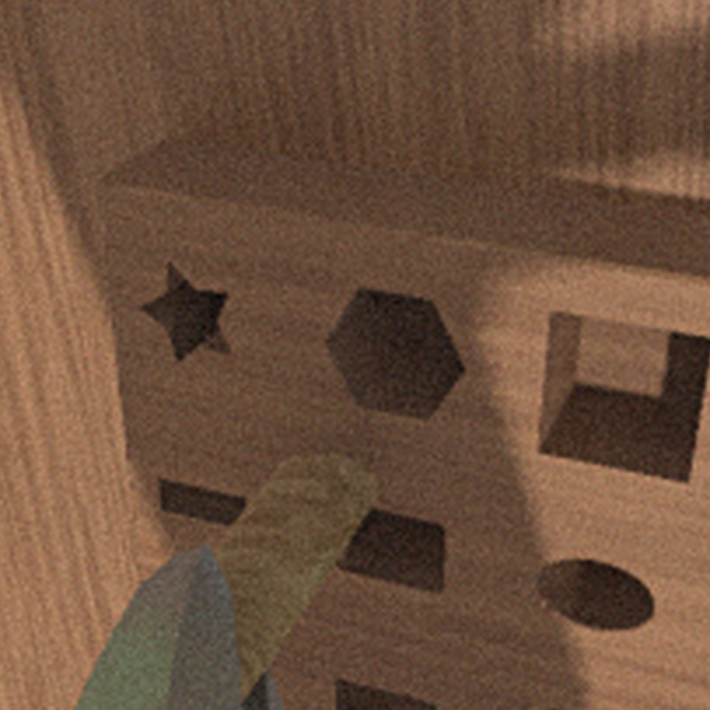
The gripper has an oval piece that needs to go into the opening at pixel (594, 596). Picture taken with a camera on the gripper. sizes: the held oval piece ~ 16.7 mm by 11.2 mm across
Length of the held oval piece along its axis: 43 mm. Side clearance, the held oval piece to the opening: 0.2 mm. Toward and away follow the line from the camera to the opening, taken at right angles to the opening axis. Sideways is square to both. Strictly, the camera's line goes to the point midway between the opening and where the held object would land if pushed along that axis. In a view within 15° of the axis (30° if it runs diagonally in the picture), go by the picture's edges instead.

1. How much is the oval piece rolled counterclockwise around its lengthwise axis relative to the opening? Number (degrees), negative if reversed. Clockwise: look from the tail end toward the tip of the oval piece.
18
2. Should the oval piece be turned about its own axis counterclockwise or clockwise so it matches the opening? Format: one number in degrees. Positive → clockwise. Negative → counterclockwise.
18
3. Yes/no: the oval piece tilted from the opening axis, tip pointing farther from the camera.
No
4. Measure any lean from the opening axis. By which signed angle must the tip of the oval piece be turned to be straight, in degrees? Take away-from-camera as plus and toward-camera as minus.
+5°
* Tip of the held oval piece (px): (324, 486)
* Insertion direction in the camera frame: [0.39, -0.56, 0.73]
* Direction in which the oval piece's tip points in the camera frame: [0.39, -0.64, 0.67]
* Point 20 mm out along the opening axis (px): (554, 678)
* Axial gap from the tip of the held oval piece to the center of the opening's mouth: 7.1 mm
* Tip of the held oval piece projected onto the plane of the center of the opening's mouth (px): (344, 462)
